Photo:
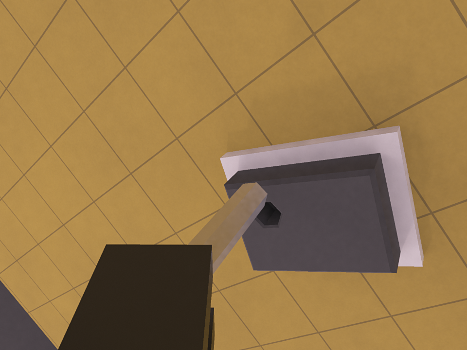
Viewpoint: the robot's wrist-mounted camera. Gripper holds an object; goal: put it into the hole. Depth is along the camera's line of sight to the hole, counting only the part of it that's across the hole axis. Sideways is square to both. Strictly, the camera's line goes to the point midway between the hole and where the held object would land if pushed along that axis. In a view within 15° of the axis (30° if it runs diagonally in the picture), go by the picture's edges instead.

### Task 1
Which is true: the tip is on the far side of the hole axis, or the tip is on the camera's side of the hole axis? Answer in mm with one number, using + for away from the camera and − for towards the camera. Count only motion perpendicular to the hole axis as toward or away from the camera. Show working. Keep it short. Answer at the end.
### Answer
Tip at (254, 194), hole at (266, 214)
Gap along the axis ≈ 7.7 mm
Pushed straight in, it lands at (265, 181)
Its miss has a component of 25.3 px towards the camera
Scale that way ≈ 2.81 px/mm
Offset = 25.3 / 2.81 = 9.0 mm
Final answer: -9.0
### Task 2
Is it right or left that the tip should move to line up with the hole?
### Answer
Right
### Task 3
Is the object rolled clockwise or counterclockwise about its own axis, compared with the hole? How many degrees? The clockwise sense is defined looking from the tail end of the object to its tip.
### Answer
0°
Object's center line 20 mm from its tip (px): (220, 235)
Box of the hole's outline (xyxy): [253, 203, 280, 226]
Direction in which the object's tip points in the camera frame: [0.43, -0.43, 0.79]
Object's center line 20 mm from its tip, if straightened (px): (219, 234)
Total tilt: 1°
